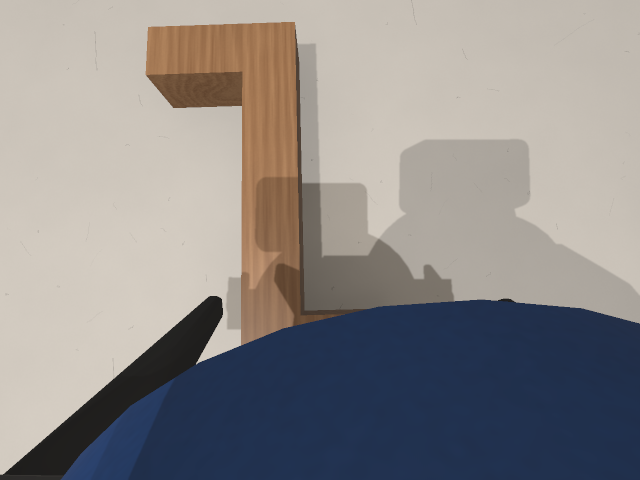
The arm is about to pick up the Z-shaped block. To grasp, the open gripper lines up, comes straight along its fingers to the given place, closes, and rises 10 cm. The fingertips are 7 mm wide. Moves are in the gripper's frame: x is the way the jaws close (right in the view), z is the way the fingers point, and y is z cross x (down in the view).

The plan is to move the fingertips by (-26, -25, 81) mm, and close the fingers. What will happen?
It's held firmly, and lifts cleanly.
